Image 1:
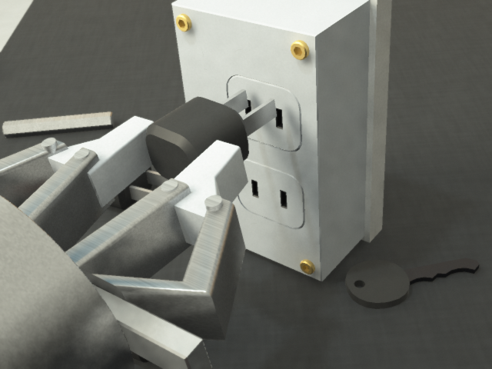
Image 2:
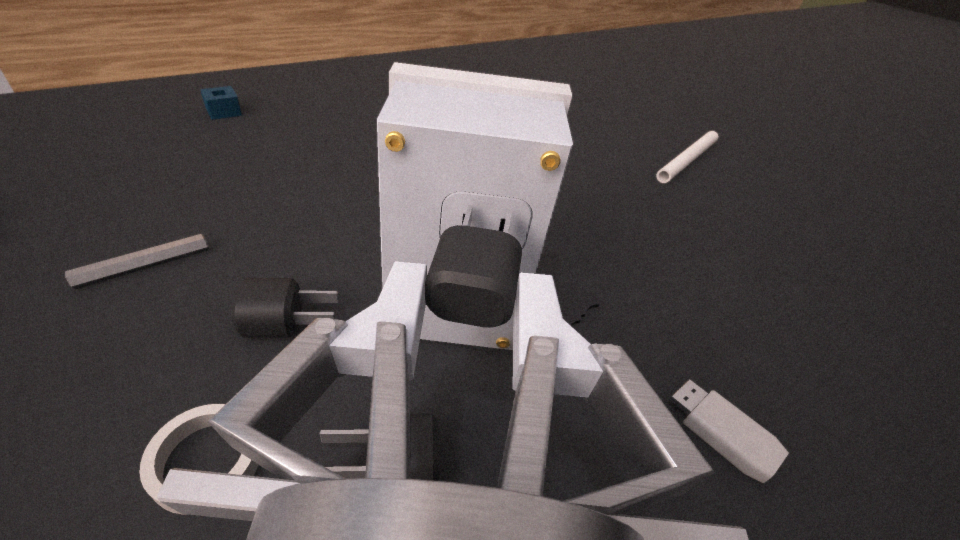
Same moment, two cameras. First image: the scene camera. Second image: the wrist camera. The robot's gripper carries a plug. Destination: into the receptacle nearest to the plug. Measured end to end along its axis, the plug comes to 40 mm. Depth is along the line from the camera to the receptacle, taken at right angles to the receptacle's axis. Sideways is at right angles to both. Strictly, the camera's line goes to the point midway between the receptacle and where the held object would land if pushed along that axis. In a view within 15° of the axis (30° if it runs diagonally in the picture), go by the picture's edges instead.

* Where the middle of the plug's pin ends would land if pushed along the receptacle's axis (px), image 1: [264, 98]

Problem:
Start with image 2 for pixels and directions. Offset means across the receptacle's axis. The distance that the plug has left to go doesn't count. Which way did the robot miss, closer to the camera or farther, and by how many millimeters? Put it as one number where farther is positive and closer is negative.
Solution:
-5.8 mm
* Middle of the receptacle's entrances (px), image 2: [484, 225]
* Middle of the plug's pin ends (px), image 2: [489, 215]

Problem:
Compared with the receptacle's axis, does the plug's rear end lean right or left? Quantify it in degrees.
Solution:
7° left

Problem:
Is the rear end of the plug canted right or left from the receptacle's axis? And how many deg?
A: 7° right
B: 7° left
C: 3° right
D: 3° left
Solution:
B
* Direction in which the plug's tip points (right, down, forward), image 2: [0.19, -0.71, 0.67]

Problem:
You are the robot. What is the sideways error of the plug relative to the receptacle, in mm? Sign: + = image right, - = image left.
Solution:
+1.4 mm

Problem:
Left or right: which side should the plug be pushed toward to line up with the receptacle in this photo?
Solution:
left
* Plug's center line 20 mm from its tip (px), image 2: [479, 256]

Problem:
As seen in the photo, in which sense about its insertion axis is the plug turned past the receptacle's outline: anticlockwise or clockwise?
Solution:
anticlockwise
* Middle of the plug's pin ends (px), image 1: [260, 101]
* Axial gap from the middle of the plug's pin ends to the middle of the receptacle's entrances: 2.3 mm
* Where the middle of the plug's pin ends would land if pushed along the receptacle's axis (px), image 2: [489, 211]

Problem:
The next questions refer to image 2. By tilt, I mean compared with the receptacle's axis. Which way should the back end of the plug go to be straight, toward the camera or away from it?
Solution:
Toward the camera, by 3°.

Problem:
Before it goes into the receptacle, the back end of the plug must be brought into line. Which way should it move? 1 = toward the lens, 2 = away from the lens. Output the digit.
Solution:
1
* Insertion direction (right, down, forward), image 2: [0.08, -0.69, 0.72]
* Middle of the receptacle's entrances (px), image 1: [263, 114]
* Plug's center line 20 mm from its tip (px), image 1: [216, 130]
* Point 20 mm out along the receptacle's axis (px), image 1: [226, 141]
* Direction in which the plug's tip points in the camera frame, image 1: [0.68, -0.51, 0.53]
